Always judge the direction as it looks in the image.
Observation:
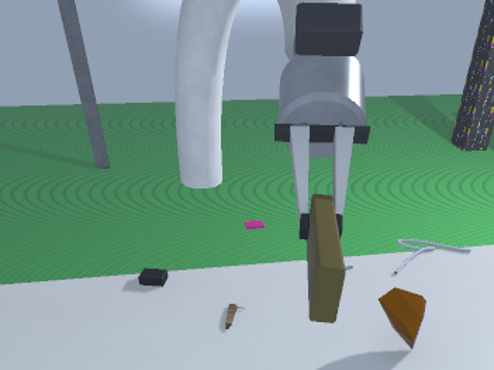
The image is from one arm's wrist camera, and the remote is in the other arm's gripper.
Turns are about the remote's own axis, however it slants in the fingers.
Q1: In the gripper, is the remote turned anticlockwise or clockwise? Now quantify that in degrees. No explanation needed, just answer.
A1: 4° clockwise
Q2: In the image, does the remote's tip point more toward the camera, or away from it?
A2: Toward
